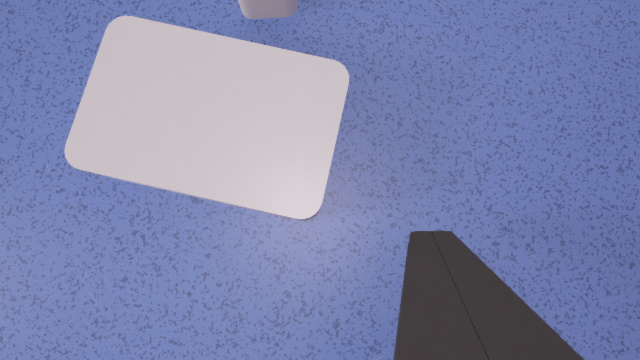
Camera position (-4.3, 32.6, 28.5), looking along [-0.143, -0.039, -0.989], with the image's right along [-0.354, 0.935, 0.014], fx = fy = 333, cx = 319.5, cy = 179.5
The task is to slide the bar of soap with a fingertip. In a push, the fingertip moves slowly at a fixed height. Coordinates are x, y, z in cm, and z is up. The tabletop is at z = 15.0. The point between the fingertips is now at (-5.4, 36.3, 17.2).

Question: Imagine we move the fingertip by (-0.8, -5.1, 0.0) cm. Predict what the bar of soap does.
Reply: It slides along with almost no turn.
